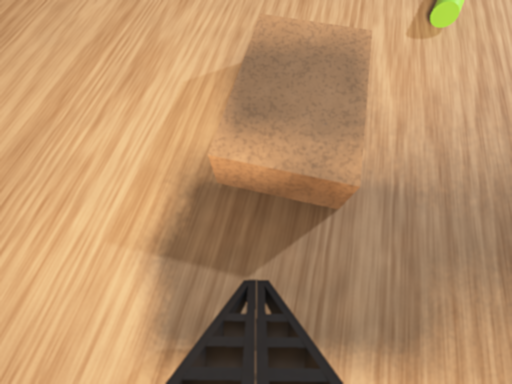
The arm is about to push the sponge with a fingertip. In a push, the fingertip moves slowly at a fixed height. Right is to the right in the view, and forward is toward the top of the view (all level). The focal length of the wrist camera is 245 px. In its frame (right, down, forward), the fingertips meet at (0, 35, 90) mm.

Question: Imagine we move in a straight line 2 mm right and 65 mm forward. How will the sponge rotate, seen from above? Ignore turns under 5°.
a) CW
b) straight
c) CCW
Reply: a
